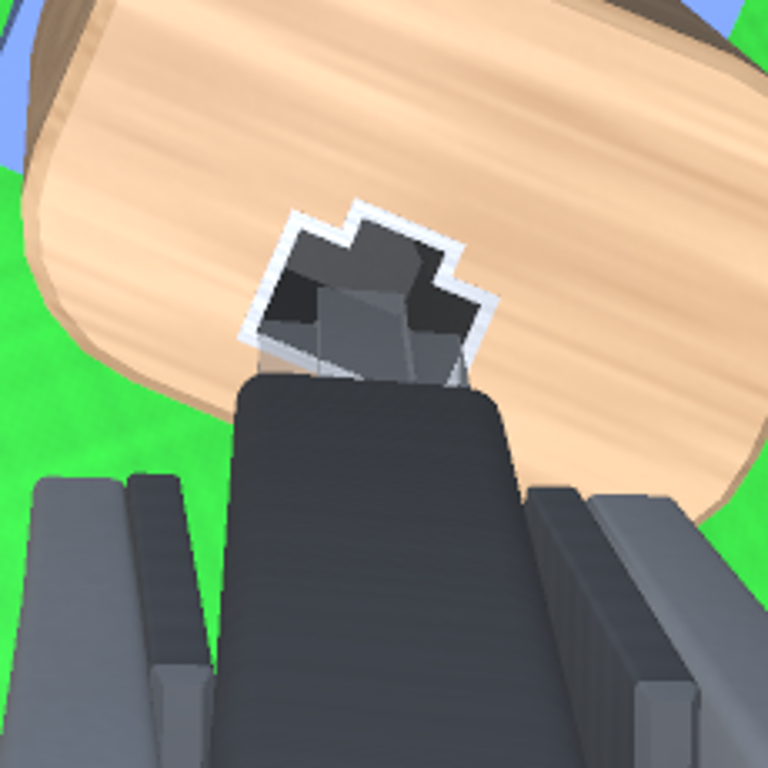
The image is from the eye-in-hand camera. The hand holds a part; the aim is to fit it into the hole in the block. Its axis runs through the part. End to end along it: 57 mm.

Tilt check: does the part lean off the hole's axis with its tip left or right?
right

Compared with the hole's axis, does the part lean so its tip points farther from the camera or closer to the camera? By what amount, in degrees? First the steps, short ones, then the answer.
Tip at x=357, y=381
30 mm back along its center line: x=376, y=630
If it were straight, that would be at x=447, y=658
The difference has a component of 45.3 px closer to the camera
At about 21.85 px/mm, that's 45.3 / 21.85 = 2.1 mm
Its tail end leans asin(2.1 / 30) = 4° that way, so its tip points farther from the camera
Final answer: farther, 4°

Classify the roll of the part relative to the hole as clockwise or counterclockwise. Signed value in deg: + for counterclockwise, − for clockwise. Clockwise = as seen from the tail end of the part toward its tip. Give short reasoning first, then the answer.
Across its tip, its midline runs from x=258, y=373 to x=458, y=389
Matched to the hole, that would run from x=266, y=338 to x=450, y=424
So it's rolled about 21° counterclockwise
Final answer: +21

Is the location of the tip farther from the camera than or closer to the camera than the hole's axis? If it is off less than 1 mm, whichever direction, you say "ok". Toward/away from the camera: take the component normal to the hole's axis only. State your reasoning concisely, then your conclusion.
Tip at x=357, y=381, hole at x=368, y=318
Gap along the axis ≈ 7.8 mm
Pushed straight in, it lands at x=340, y=329
Its miss has a component of 2.5 px farther from the camera
Scale that way ≈ 15.79 px/mm
Offset = 2.5 / 15.79 = 0.2 mm
Final answer: ok

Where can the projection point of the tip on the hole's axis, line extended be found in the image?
x=386, y=369

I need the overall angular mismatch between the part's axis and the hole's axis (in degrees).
6°
